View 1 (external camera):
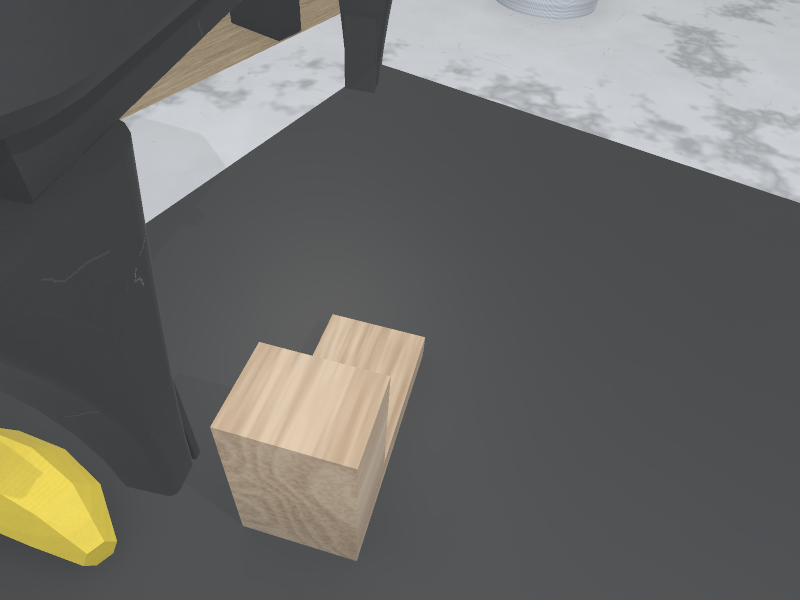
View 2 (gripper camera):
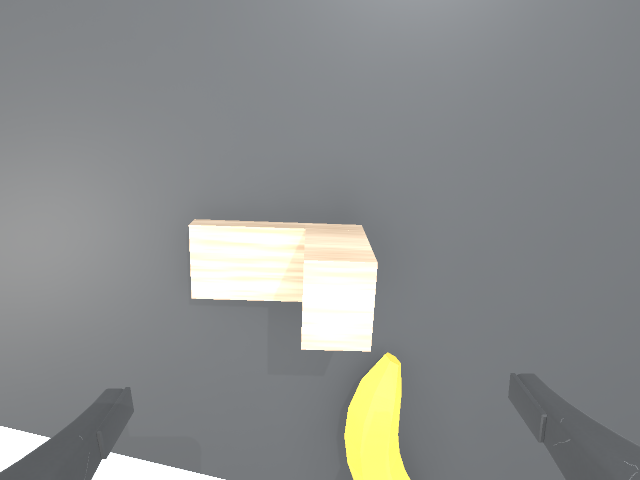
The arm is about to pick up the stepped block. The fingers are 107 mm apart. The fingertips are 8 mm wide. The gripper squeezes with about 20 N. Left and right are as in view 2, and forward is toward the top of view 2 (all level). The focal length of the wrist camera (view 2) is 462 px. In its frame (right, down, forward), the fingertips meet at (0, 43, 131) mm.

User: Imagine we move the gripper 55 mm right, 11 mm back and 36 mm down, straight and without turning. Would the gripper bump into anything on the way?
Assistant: No.

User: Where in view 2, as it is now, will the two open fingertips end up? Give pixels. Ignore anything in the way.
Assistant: (322, 365) and (612, 354)

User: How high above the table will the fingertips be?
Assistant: 79 mm
